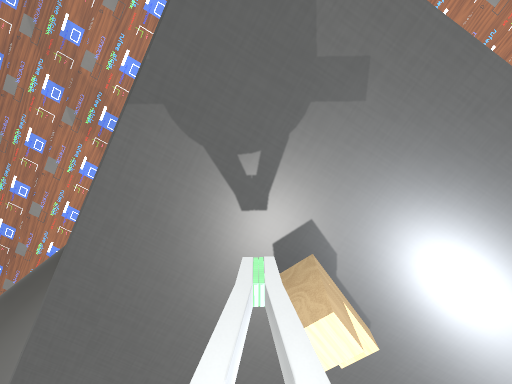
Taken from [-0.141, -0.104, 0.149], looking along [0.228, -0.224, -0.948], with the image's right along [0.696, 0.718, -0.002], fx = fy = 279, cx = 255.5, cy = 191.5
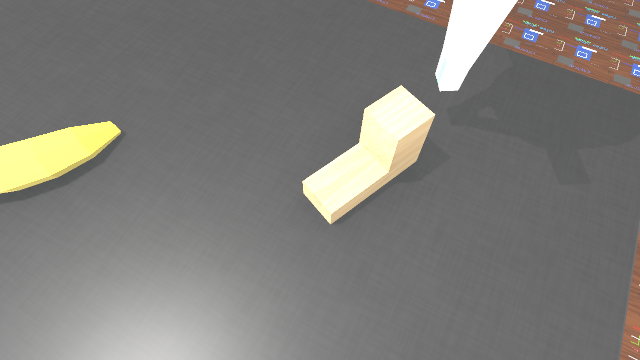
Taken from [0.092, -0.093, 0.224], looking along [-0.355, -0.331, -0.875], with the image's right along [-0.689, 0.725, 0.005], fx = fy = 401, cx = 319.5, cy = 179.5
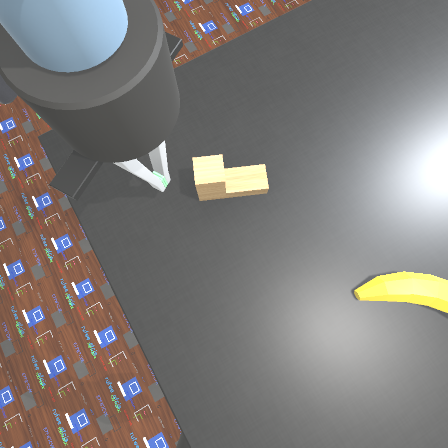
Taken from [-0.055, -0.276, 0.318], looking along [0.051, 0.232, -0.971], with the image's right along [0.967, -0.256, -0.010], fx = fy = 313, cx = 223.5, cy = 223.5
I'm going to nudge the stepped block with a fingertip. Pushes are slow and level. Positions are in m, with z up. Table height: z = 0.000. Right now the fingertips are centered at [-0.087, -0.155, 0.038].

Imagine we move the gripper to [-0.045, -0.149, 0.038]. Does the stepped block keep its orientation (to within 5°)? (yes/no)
no

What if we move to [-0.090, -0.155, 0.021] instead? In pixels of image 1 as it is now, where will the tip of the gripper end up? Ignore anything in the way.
[254, 245]
